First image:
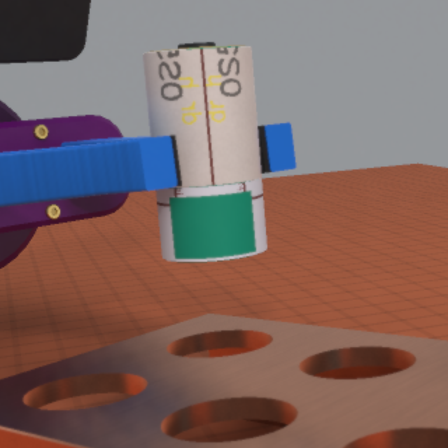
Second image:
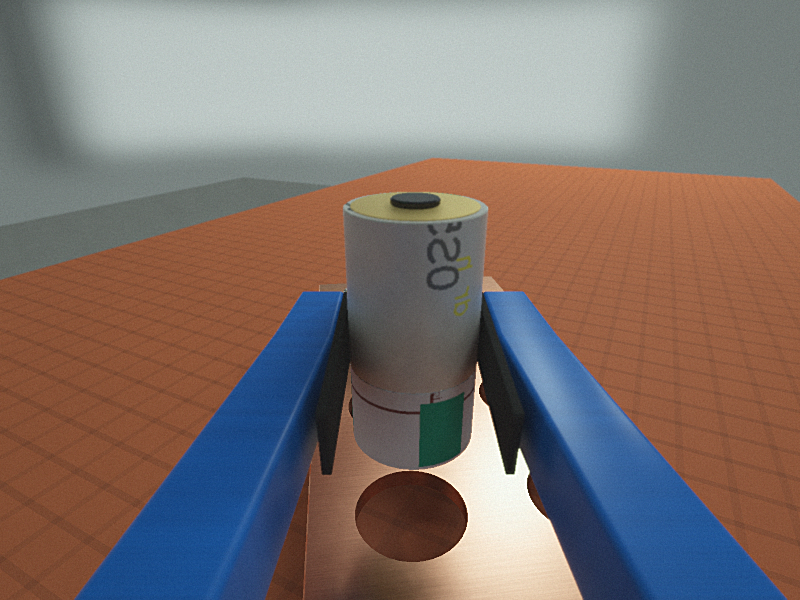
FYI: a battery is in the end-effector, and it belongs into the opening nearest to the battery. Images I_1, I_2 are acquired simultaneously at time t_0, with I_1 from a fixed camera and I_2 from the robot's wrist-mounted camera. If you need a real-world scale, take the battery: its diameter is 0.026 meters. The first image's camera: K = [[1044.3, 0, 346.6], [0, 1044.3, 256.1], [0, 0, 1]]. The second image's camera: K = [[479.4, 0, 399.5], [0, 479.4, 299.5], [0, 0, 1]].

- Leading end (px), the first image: (215, 253)
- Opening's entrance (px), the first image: (219, 343)
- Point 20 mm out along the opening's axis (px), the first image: (213, 265)
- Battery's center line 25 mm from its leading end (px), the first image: (206, 153)
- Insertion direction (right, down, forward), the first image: [0.07, 0.98, 0.17]
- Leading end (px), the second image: (412, 428)
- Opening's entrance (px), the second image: (411, 511)
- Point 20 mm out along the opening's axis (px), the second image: (412, 444)
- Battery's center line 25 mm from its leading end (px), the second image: (413, 328)
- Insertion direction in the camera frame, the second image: [0.00, 0.92, 0.40]
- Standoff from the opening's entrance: 23 mm
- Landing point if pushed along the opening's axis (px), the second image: (411, 506)
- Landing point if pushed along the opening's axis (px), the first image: (223, 344)
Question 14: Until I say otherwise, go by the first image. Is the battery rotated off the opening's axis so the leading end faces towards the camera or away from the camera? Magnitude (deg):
0°
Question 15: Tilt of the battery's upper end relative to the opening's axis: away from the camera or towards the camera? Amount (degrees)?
0°
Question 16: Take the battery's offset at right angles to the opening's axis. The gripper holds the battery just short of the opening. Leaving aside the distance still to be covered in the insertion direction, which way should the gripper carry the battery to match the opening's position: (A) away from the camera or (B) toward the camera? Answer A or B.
A
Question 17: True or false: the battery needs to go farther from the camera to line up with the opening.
True
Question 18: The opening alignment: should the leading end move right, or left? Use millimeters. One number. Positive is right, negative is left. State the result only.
-1
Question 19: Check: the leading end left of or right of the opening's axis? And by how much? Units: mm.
1 mm right
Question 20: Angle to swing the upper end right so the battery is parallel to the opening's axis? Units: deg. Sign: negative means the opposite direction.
0
